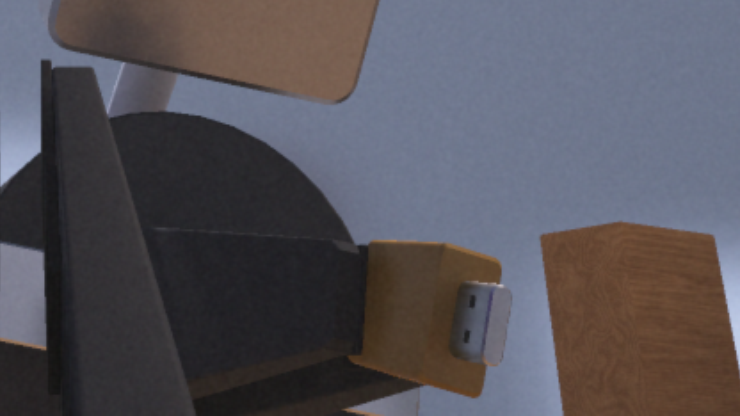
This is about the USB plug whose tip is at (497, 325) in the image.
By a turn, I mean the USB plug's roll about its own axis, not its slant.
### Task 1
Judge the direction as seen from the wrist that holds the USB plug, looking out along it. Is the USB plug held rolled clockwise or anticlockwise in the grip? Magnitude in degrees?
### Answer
5° anticlockwise
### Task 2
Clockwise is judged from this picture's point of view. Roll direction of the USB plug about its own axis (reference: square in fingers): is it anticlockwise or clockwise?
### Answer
Clockwise
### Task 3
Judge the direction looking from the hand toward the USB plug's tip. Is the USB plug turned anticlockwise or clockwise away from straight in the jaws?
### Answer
Anticlockwise
